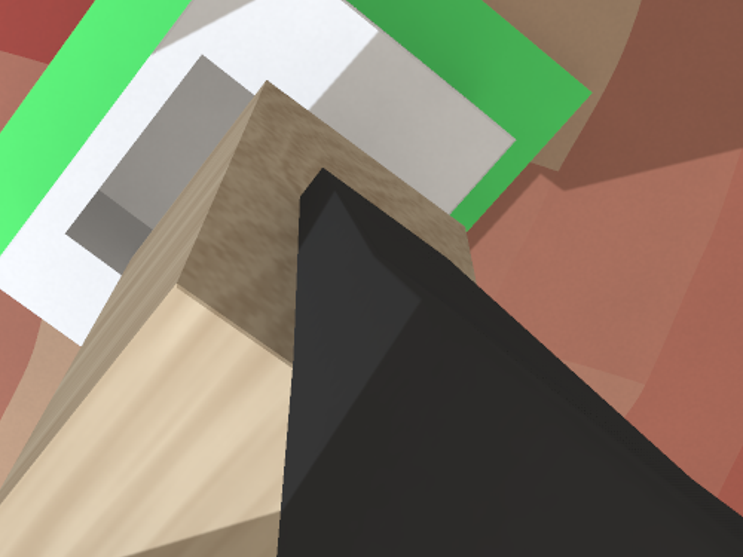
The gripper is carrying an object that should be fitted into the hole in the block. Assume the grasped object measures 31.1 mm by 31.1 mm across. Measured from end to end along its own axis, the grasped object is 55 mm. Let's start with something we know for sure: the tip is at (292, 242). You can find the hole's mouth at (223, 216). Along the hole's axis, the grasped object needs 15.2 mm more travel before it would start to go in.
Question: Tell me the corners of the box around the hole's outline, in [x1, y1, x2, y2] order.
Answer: [64, 54, 386, 364]

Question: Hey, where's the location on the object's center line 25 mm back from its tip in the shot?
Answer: (272, 340)

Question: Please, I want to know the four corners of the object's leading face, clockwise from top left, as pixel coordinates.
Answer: (266, 79), (465, 226), (315, 385), (131, 257)

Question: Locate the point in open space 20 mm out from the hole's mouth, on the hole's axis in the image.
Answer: (214, 261)

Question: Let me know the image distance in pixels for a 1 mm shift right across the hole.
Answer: 6.8

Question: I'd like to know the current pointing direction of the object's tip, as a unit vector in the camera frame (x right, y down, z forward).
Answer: [0.14, -0.38, 0.91]

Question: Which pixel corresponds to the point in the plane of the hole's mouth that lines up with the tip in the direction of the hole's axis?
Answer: (291, 210)

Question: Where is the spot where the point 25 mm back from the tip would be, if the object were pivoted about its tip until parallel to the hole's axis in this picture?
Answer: (296, 315)

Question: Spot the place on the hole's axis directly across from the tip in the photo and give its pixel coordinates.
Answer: (217, 249)

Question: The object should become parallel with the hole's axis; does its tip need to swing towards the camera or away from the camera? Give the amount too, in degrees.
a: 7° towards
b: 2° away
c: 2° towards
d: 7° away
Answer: d

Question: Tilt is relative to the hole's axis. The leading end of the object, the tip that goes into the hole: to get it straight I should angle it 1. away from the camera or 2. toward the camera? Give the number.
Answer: 1

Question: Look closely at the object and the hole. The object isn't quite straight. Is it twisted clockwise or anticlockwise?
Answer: anticlockwise

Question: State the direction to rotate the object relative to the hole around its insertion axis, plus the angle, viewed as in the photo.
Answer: clockwise, 2°

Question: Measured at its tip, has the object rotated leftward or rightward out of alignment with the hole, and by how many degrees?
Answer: Rightward, 5°

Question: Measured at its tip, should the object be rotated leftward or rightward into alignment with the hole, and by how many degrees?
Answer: Leftward, 5°

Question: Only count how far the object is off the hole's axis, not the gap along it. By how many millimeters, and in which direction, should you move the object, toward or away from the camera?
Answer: 1.8 mm away from the camera

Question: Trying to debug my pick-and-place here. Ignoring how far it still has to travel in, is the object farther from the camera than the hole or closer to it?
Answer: Closer
